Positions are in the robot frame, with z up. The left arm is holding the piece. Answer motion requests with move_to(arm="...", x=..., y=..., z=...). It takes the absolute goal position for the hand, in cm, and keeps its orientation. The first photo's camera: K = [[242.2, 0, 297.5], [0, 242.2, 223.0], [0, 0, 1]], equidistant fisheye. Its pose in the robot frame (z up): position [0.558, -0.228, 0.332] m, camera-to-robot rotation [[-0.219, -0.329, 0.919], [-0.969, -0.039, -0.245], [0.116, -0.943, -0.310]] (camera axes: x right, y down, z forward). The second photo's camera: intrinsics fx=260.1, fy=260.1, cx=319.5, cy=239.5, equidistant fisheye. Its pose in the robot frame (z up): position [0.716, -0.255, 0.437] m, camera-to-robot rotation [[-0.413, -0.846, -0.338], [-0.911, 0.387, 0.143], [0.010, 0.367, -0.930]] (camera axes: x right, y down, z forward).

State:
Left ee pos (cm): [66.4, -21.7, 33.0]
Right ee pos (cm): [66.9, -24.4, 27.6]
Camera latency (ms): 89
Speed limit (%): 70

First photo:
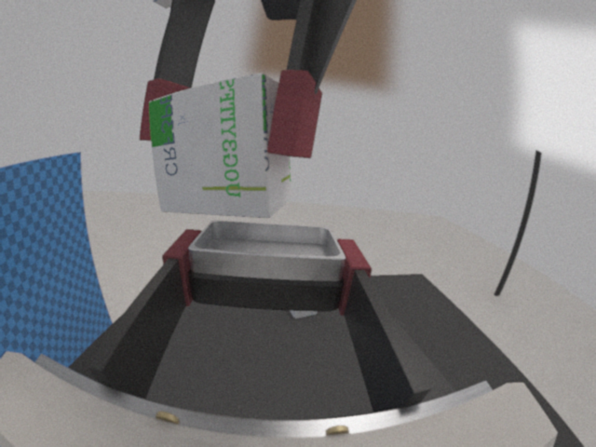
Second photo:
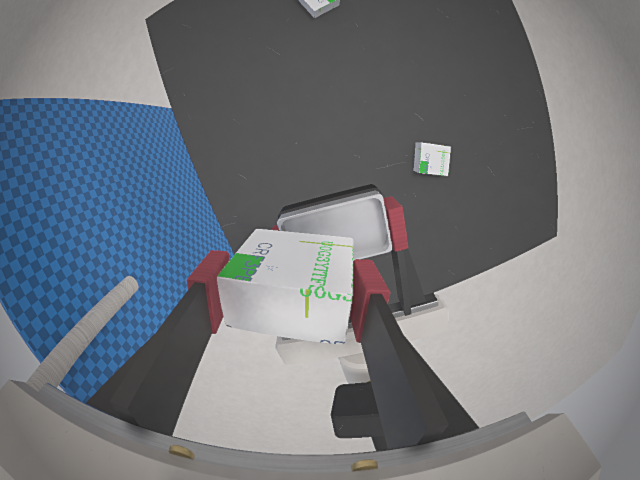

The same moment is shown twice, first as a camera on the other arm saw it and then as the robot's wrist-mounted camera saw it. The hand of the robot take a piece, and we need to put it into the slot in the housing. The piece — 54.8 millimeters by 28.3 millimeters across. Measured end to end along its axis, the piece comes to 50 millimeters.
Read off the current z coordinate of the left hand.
33.0
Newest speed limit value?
70%
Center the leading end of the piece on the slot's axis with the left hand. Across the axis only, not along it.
move_to(arm="left", x=66.2, y=-23.7, z=33.1)
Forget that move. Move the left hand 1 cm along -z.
move_to(arm="left", x=66.4, y=-21.7, z=32.0)
